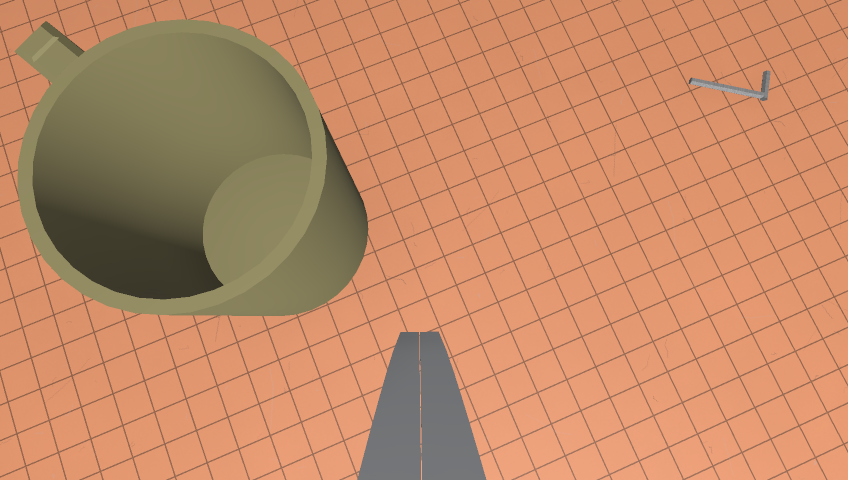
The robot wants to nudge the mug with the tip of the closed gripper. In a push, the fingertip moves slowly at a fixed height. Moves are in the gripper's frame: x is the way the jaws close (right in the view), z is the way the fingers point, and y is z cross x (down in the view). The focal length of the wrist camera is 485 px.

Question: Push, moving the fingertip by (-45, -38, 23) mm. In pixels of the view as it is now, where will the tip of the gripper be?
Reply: (281, 206)

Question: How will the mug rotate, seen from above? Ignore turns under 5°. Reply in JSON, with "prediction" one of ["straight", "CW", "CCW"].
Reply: {"prediction": "CCW"}
